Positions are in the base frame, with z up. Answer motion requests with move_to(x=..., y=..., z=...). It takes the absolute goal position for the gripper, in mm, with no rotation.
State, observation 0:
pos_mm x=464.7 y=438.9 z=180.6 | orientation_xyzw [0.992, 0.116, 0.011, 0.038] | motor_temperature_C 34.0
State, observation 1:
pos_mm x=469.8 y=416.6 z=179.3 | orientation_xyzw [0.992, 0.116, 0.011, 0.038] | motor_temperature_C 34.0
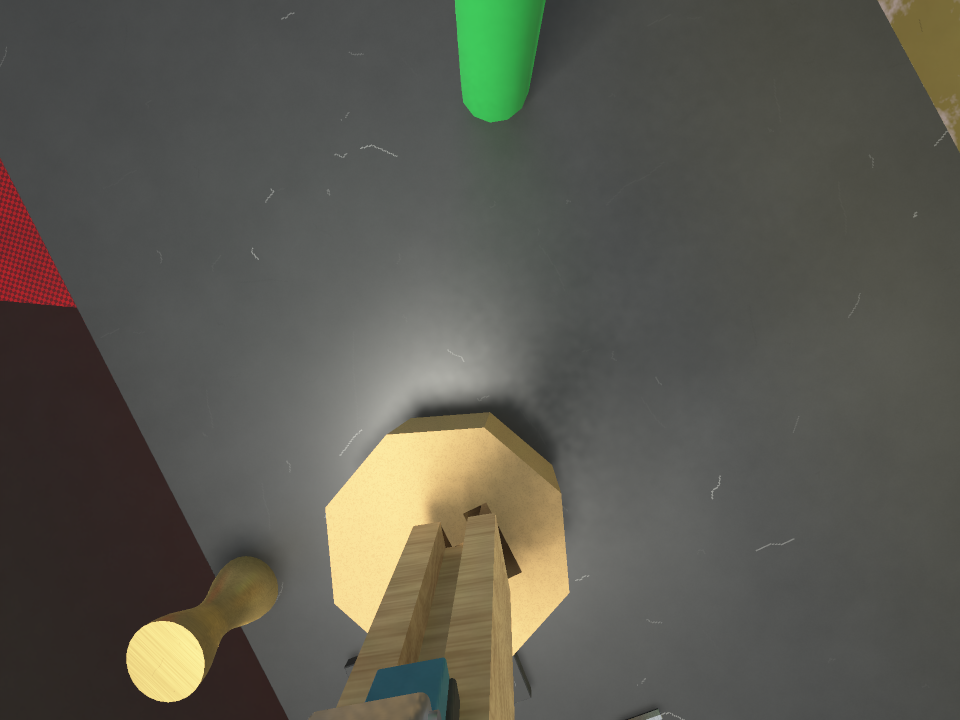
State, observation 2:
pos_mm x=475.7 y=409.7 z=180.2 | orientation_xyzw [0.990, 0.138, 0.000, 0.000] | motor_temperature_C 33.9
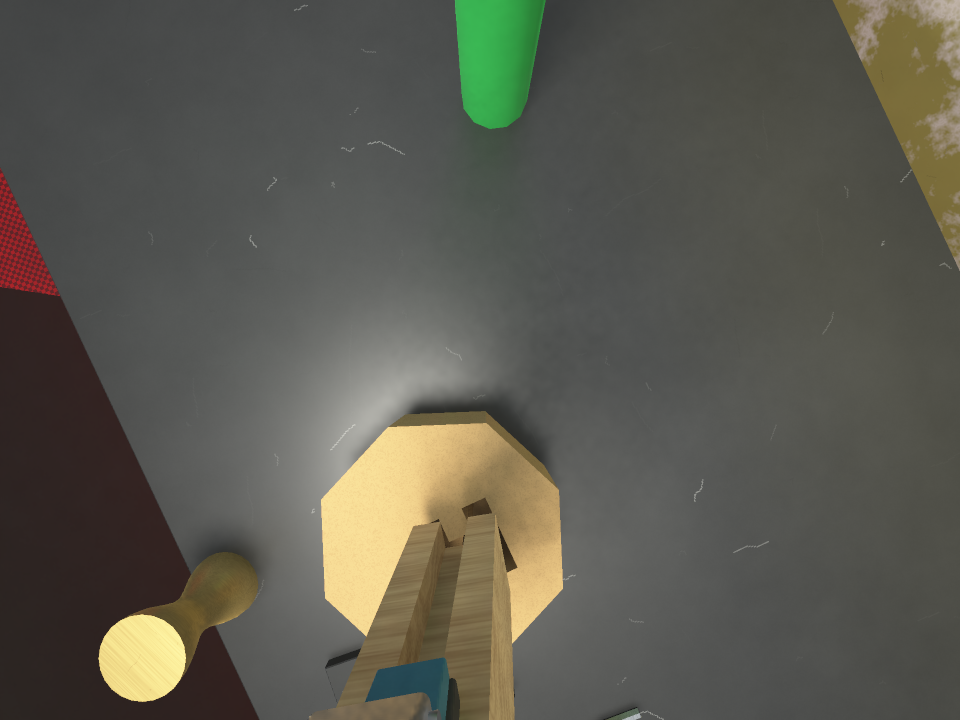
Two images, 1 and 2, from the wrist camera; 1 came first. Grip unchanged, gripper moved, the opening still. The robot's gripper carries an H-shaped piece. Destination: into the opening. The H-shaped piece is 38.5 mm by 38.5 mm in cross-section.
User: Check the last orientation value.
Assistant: [0.990, 0.138, 0.000, 0.000]

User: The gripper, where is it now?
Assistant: x=475.7 y=409.7 z=180.2

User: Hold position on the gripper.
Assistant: move_to(x=475.7, y=409.7, z=180.2)

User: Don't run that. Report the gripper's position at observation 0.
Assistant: x=464.7 y=438.9 z=180.6
